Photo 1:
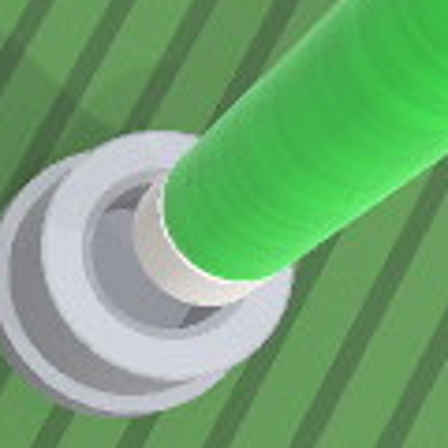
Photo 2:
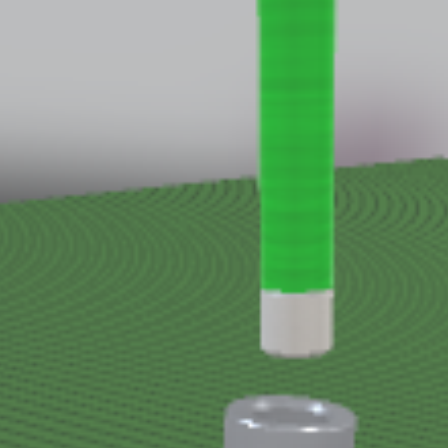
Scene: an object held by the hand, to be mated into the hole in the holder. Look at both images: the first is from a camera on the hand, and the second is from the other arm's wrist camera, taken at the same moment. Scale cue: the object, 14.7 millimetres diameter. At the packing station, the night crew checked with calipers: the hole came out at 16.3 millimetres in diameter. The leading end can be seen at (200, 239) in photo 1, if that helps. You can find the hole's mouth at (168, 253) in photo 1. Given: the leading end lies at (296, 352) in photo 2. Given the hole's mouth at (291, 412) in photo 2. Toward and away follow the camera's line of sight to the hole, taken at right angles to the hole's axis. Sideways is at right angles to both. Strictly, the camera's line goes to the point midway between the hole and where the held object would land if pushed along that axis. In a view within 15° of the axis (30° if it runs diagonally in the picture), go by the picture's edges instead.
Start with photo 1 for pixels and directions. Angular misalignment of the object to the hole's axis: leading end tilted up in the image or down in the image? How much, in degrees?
Down, 3°
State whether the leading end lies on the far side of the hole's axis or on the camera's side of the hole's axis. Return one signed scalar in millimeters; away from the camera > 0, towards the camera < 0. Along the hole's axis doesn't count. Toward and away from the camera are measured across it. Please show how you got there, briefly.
Photo 1: leading end at (200, 239), hole at (168, 253)
Photo 2: leading end at (296, 352), hole at (291, 412)
Let g be the gap along the axis, d the offset away from photo 1's camera, and s the offset downward in photo 1
s ≈ 0.4 mm
In photo 1 it looks 3.6 mm out along the axis: 0.26 g + 0.96 d = 3.6
In photo 2 it looks 12.3 mm out along the axis: 0.97 g + 0.22 d + 0.13 s = 12.3
Solving: g = 12.5 mm, d = 0.4 mm
So: 0.4
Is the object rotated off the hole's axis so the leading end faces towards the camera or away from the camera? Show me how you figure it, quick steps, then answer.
If it were straight, the object would be seen about 16° from end-on
It's seen about 20° from end-on
Its back end leans 20 - 16 = 4° away from the camera, so its leading end points towards the camera
So: Towards
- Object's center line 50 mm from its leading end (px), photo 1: (356, 108)
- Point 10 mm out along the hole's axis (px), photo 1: (189, 240)
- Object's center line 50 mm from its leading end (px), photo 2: (296, 90)
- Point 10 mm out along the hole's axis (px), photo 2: (295, 364)
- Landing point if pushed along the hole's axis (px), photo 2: (292, 411)
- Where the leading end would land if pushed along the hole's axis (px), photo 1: (172, 254)
